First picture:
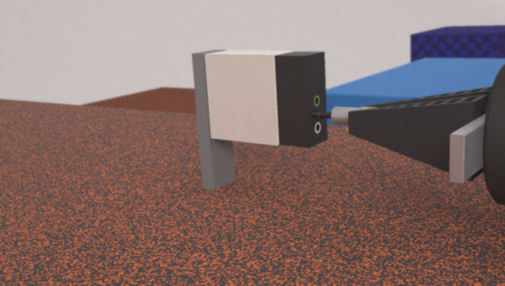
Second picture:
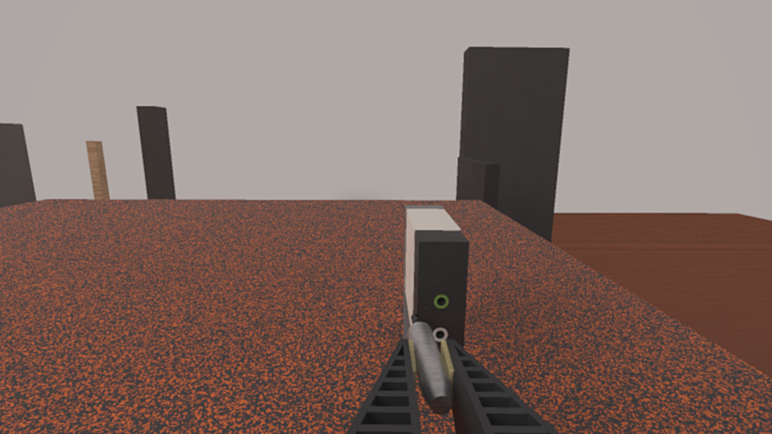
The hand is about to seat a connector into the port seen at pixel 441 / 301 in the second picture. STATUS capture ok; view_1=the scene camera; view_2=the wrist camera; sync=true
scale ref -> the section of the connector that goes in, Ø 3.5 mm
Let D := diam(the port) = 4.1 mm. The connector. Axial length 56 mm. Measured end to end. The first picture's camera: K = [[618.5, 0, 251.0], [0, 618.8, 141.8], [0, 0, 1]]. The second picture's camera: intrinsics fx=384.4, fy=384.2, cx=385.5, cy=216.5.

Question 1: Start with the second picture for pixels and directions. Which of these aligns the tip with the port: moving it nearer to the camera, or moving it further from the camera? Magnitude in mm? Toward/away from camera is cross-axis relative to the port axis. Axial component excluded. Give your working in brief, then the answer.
The second picture: tip at x=414, y=316, port at x=441, y=301
The first picture: tip at x=312, y=114, port at x=316, y=100
Let g be the gap along the axis, d the offset away from the second picture's camera, and s the offset to the right in the second picture
s ≈ -12.8 mm
In the second picture it looks 2.4 mm out along the axis: 0.43 g + 0.9 d + 0.08 s = 2.4
In the first picture it looks -2.1 mm out along the axis: 0.86 g + 0.23 d + 0.45 s = -2.1
Solving: g = 3.7 mm, d = 2.0 mm
Answer: 2.0 mm nearer

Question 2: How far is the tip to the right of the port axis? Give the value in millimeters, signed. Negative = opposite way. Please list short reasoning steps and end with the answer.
Tip at x=414, y=316, port at x=441, y=301
Gap along the axis ≈ 3.7 mm
Pushed straight in, it lands at x=414, y=312
Its miss has a component of 29.3 px to the left
Scale that way ≈ 2.29 px/mm
Offset = 29.3 / 2.29 = 12.8 mm
Answer: -12.8

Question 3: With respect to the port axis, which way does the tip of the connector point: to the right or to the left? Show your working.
Tip at x=414, y=316
50 mm back along its center line: x=437, y=392
If it were straight, that would be at x=428, y=392
The difference has a component of 8.5 px to the right
At about 3.31 px/mm, that's 8.5 / 3.31 = 2.6 mm
Its tail end leans asin(2.6 / 50) = 3° that way, so its tip points to the left
Answer: left
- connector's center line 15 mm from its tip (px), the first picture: x=336, y=115
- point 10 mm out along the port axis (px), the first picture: x=332, y=101
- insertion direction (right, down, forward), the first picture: [-0.80, -0.09, 0.59]
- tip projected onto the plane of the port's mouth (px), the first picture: x=306, y=113
